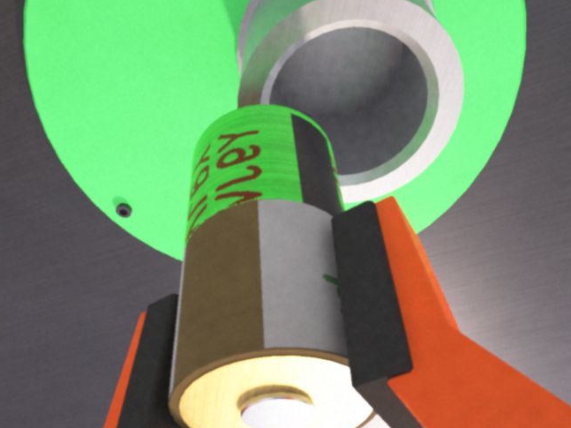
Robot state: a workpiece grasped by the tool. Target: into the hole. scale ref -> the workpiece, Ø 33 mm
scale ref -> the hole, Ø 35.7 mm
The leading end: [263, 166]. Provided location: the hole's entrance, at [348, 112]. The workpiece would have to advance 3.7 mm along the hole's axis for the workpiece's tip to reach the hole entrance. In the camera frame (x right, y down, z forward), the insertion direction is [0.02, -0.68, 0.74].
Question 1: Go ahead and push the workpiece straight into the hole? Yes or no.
No. Tilt the workpiece's tail end 3 degrees to the left and 5 degrees toward the viewer, pivoting on its leading end. Shift the workpiece 20 mm to the right and 10 mm toward the viewer. Then guide it straight in.

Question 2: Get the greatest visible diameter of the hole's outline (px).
164 px

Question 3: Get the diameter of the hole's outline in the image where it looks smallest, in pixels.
145 px

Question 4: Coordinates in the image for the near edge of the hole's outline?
[347, 30]

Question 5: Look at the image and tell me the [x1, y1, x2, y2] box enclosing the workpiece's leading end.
[192, 103, 332, 218]

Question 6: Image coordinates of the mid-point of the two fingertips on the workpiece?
[268, 280]

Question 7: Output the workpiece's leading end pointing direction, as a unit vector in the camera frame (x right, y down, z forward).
[-0.04, -0.73, 0.68]

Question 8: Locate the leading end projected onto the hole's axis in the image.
[349, 120]

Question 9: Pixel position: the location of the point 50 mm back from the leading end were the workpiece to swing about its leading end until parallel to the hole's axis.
[256, 334]

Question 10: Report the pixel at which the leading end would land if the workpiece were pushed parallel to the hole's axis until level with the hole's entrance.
[263, 158]
